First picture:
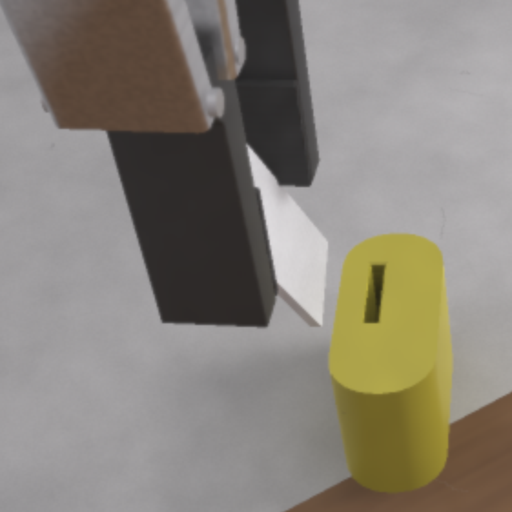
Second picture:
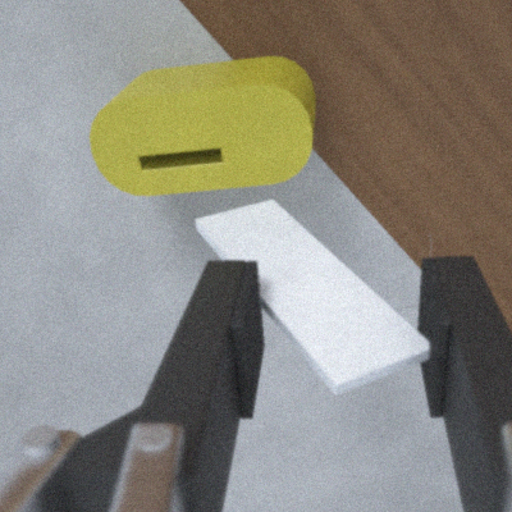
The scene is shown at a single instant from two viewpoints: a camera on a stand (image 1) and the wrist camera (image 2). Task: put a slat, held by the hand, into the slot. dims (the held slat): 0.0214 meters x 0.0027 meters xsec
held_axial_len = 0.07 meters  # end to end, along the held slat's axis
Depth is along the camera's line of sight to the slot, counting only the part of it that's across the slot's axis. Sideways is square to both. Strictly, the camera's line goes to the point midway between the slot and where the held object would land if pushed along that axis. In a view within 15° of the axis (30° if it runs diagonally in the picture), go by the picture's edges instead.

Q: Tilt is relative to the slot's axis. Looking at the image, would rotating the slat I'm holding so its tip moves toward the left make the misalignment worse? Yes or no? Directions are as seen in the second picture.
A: Yes
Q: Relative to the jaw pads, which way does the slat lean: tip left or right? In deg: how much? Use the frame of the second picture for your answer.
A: left, 30°
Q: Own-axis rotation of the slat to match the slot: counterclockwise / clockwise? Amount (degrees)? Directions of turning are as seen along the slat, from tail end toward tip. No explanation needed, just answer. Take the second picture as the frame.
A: counterclockwise, 4°
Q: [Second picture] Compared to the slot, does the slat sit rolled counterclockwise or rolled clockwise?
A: clockwise
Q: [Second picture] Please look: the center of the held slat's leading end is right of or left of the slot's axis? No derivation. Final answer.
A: right
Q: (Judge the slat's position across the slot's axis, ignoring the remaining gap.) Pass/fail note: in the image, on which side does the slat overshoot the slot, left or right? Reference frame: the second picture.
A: Right
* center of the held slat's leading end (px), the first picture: (319, 284)
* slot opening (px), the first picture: (374, 292)
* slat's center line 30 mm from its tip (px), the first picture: (279, 240)
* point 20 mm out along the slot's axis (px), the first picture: (365, 230)
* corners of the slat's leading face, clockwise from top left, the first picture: (317, 242), (328, 242), (322, 327), (311, 327)
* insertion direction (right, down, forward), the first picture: [0.06, 0.72, 0.69]
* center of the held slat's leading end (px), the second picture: (234, 213)
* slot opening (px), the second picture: (180, 160)
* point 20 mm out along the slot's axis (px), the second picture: (165, 186)
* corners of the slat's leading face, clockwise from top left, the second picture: (194, 218), (272, 199), (272, 208), (196, 228)
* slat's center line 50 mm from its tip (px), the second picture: (332, 314)
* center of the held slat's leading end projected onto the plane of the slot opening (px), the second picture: (242, 190)
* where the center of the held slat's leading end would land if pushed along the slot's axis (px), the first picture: (328, 333)
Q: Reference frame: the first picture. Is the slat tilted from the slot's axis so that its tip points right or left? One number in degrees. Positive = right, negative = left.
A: +13
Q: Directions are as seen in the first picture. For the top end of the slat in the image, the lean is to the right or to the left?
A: left
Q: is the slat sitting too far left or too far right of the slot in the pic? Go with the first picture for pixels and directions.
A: too far left
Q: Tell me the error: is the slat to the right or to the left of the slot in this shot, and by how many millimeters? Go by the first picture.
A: To the left, 12.9 millimeters
